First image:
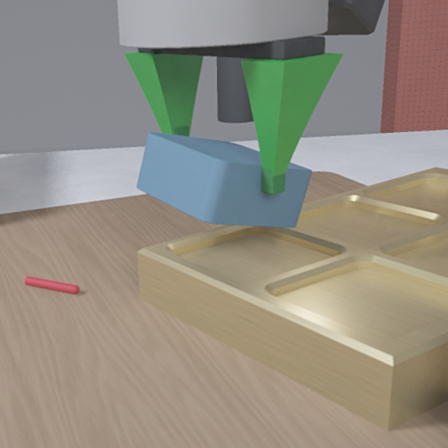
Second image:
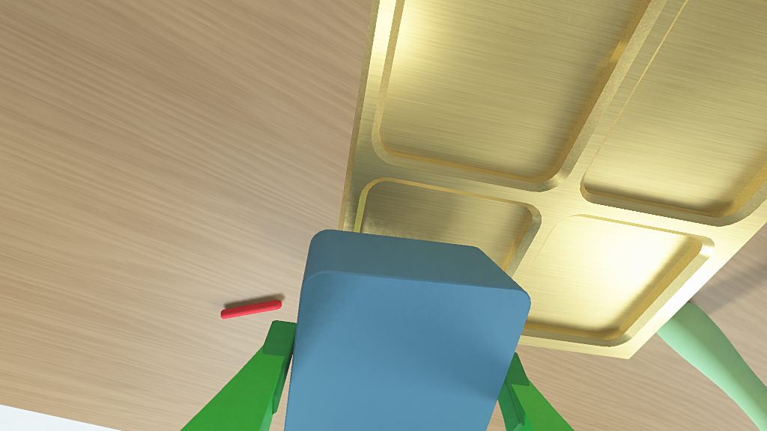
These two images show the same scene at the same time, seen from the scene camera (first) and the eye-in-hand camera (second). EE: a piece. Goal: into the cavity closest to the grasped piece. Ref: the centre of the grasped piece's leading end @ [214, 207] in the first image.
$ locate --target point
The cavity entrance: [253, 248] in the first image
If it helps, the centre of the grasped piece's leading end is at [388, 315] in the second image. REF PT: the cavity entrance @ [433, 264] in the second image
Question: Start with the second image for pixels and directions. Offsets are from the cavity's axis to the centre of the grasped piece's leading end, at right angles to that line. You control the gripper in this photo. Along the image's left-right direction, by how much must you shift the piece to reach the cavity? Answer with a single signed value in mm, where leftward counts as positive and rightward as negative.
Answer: -16 mm
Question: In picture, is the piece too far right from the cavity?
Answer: No
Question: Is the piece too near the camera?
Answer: No
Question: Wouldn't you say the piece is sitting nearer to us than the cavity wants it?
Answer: No
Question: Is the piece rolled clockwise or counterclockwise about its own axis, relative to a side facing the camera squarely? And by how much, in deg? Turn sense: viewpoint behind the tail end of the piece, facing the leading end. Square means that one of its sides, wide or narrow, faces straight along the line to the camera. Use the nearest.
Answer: Clockwise, 23.2 deg
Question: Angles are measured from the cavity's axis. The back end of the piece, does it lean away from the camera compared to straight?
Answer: No
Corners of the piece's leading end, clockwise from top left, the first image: [131, 186], [221, 193], [301, 228], [206, 224]
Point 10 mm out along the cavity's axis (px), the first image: [253, 225]
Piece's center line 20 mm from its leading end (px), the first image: [226, 160]
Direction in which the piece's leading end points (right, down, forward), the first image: [-0.20, 0.93, 0.31]
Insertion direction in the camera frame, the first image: [0.08, 0.93, 0.36]
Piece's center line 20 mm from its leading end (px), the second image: [401, 366]
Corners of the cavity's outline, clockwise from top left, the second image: [370, 180], [541, 212], [479, 325], [345, 307]
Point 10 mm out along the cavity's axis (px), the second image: [437, 285]
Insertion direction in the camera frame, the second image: [0.00, -0.52, 0.85]
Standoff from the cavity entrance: 17 mm
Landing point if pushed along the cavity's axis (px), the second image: [387, 277]
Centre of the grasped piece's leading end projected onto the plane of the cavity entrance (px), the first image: [215, 244]
